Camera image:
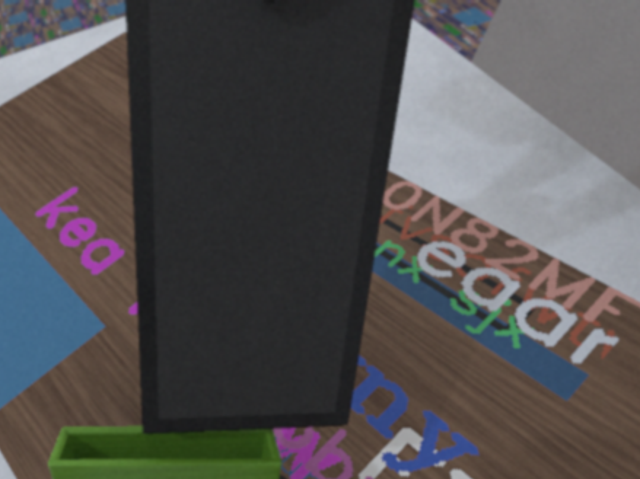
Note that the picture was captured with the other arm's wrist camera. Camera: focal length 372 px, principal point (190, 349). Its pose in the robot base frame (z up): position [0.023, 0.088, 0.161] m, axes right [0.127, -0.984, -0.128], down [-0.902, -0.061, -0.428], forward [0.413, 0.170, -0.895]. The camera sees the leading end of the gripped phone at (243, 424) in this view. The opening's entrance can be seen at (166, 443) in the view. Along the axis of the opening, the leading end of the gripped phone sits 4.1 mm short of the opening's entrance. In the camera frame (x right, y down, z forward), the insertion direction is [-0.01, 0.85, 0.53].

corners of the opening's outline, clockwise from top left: (68, 431), (266, 430), (272, 456), (58, 457)
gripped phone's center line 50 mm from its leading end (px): (255, 229)
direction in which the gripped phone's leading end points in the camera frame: [-0.01, 0.95, 0.31]
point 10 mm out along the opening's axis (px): (165, 415)
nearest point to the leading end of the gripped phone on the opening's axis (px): (166, 432)
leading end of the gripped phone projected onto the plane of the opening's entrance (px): (242, 435)

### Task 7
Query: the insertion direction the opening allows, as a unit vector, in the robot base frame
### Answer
[-0.54, 0.05, -0.84]

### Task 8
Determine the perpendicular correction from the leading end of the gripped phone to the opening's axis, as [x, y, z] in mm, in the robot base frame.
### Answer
[-5.2, 19.9, 4.4]

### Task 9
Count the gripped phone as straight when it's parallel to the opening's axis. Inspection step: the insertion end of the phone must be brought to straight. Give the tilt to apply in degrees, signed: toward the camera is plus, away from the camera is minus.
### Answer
-14°

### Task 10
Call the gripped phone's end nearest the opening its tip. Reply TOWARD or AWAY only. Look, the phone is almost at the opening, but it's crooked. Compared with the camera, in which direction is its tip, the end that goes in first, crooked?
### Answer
TOWARD

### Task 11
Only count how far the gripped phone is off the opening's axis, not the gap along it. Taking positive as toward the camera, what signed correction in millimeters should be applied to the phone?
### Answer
+4 mm

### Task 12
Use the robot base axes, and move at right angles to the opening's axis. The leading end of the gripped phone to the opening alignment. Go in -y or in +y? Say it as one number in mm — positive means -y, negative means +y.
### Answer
-20

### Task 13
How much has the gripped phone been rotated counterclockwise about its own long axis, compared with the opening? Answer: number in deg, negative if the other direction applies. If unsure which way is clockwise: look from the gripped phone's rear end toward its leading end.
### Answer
4

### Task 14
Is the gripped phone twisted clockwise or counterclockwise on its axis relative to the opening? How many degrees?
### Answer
counterclockwise, 4 degrees
